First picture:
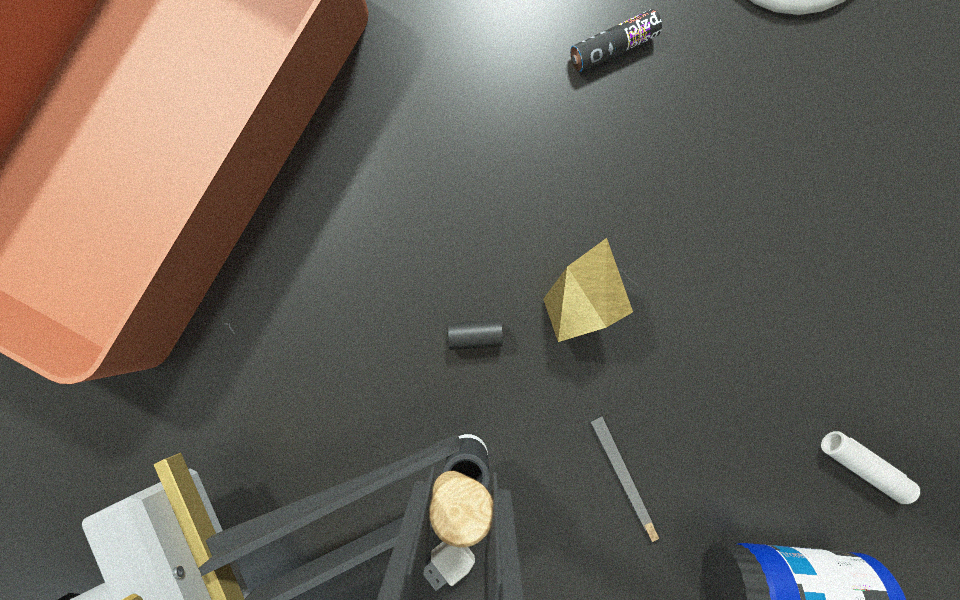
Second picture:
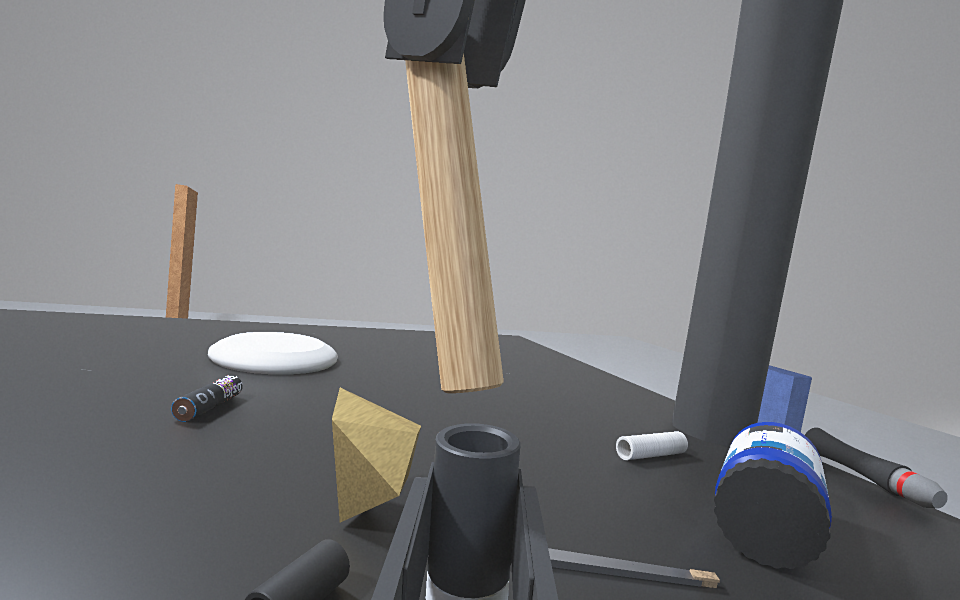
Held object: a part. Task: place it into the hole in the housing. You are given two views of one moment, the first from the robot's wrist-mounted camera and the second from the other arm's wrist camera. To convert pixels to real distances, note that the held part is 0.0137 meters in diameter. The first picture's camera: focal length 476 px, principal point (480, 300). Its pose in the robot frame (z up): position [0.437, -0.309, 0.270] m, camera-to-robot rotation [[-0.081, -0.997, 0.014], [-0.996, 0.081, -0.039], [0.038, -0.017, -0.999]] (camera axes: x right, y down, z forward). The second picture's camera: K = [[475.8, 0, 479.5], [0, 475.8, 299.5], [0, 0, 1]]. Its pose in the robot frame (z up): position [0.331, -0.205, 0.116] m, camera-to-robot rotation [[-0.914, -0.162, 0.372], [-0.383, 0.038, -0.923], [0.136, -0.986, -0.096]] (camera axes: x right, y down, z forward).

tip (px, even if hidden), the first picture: (451, 489)
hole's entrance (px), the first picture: (465, 478)
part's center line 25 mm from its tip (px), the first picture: (453, 494)
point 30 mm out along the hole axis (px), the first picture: (463, 504)
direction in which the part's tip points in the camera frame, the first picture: [-0.08, 0.32, 0.94]
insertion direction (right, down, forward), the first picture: [-0.01, 0.07, 1.00]
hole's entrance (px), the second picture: (478, 438)
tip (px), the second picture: (472, 388)
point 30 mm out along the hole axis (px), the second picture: (487, 309)
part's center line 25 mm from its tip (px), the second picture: (459, 275)
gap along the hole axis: 13.0 mm
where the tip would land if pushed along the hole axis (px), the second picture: (468, 446)
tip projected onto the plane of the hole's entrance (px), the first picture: (452, 479)

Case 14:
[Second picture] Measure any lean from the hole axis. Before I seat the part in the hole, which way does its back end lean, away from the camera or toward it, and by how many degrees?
Away from the camera, by 10.7 degrees.

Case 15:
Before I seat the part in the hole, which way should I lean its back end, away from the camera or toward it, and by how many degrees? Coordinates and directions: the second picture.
Toward the camera, by 10.7 degrees.

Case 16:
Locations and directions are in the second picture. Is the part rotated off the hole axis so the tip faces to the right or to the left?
right

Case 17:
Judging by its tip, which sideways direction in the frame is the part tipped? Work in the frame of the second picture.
Right

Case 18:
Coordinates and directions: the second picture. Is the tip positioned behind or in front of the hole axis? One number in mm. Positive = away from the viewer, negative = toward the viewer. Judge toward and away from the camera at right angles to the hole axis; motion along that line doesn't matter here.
-4.9

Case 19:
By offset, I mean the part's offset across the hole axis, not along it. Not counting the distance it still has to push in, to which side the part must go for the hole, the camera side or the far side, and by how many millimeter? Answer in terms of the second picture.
To the far side, 4.9 mm.
